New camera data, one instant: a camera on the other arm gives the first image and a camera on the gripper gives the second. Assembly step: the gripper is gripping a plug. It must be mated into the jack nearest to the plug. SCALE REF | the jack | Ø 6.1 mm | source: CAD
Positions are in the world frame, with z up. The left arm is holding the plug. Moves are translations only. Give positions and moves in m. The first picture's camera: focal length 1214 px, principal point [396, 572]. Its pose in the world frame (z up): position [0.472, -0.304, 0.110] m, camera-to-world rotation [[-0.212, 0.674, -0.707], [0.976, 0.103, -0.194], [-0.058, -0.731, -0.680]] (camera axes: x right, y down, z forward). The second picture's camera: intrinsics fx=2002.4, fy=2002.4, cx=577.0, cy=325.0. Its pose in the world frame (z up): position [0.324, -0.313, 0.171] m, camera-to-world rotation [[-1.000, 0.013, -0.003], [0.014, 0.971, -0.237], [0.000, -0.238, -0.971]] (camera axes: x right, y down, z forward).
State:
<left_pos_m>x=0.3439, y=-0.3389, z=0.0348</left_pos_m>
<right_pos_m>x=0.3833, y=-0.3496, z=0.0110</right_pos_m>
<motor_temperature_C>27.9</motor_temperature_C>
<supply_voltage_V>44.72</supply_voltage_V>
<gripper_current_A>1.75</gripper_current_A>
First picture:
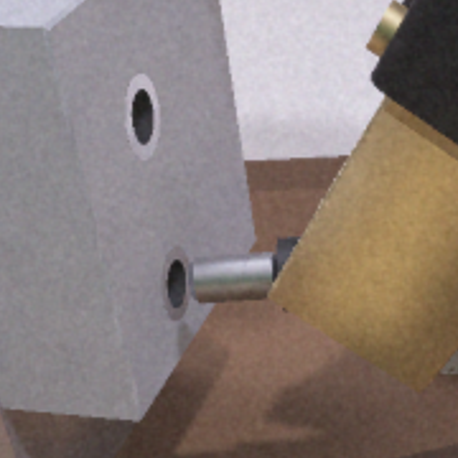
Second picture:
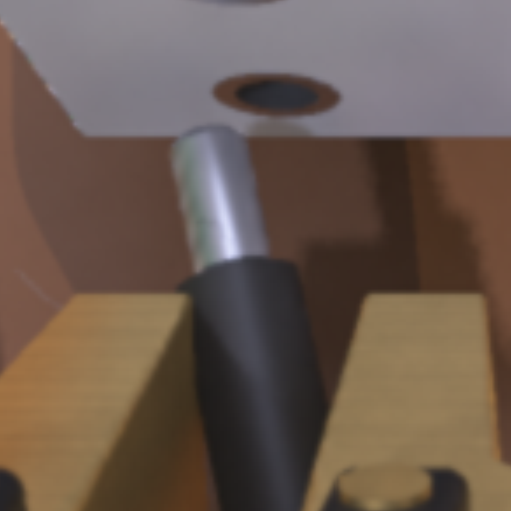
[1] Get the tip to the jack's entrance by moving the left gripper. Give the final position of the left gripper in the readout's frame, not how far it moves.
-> x=0.3394, y=-0.3430, z=0.0317

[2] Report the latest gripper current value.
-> 1.75 A

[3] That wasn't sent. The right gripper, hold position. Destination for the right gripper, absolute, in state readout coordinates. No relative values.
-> x=0.3833, y=-0.3496, z=0.0110
